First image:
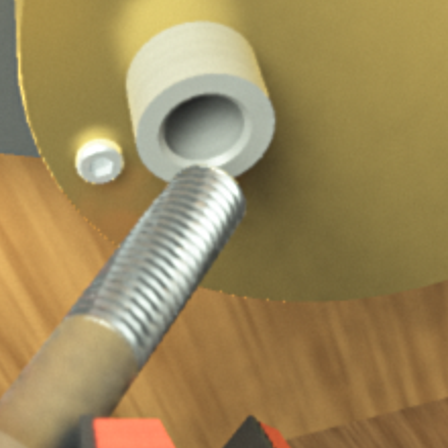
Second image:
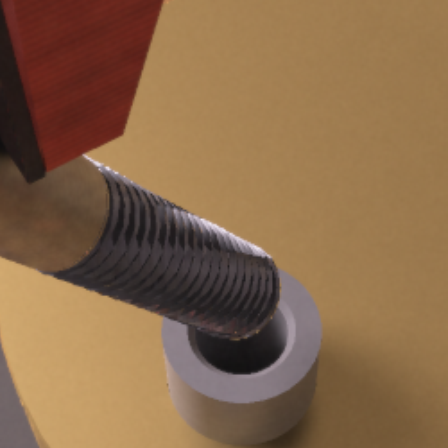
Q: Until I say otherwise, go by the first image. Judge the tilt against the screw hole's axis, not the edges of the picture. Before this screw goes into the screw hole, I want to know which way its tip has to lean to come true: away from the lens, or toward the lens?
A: Toward the lens
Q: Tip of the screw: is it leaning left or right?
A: Right.
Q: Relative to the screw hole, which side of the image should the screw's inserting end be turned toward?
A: Left
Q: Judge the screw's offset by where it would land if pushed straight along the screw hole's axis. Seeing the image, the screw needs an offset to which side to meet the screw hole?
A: The right
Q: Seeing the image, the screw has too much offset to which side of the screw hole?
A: The left
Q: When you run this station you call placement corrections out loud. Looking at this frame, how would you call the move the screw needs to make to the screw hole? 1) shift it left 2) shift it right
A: 2
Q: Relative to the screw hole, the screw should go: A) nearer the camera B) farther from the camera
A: A
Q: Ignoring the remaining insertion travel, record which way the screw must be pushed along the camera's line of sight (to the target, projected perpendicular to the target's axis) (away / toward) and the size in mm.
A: Toward, 1.0 mm
